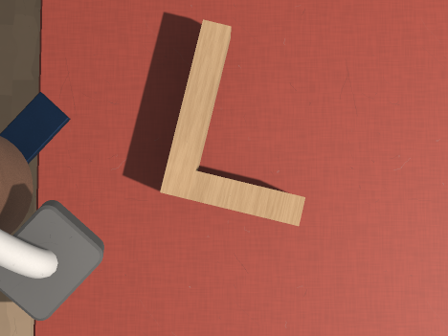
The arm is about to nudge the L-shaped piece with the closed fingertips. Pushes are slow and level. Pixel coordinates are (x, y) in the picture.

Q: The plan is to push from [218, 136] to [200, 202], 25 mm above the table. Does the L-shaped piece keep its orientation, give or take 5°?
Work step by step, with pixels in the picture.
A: In the picture, it goes mostly down.
The center of mass is at [215, 145].
The push's line passes through the center of mass.
Pushing down, through the center of mass, slides it with almost no turn.
Answer: Yes
